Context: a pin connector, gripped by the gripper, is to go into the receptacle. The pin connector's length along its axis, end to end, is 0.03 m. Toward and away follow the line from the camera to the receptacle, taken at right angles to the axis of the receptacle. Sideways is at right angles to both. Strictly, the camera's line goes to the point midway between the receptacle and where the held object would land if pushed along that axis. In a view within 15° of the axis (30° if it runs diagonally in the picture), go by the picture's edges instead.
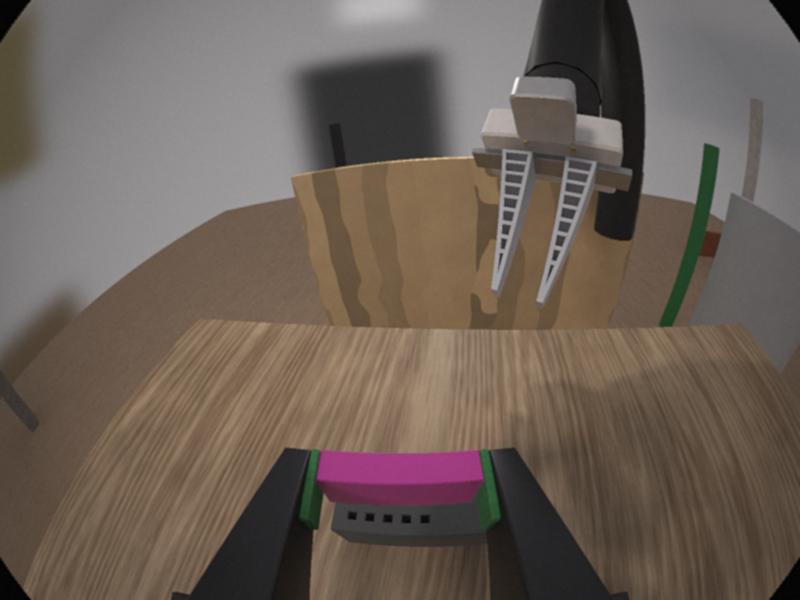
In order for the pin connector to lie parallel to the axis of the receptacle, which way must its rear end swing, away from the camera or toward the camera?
away

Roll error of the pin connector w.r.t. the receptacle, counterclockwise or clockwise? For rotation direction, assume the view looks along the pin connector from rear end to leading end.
counterclockwise

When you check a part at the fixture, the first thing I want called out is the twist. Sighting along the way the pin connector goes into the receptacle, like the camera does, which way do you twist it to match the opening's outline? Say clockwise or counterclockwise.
clockwise

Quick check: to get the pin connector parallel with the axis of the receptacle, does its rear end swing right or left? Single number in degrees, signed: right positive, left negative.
-6

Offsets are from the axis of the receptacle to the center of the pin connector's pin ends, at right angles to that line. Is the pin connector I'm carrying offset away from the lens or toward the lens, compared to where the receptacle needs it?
It's offset toward the lens.

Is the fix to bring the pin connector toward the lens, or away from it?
Away from the lens, 6.8 mm.

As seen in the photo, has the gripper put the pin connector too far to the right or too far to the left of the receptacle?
It has put it too far to the right.

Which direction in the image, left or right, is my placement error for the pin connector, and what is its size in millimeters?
Right, 6.8 mm

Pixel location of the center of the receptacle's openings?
[387, 518]

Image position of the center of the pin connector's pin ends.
[399, 502]

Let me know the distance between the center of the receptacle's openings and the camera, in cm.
14.0 cm

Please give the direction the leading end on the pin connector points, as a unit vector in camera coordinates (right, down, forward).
[0.00, 0.83, 0.55]

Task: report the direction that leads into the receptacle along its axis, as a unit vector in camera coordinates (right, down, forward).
[0.11, 0.83, 0.55]

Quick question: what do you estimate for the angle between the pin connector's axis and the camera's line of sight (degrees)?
17 degrees

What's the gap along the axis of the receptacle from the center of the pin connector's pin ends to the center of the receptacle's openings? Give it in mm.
34.6 mm

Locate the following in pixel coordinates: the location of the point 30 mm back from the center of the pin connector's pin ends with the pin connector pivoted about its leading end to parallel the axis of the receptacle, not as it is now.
[386, 468]

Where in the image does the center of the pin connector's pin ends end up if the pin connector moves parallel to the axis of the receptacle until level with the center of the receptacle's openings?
[408, 524]
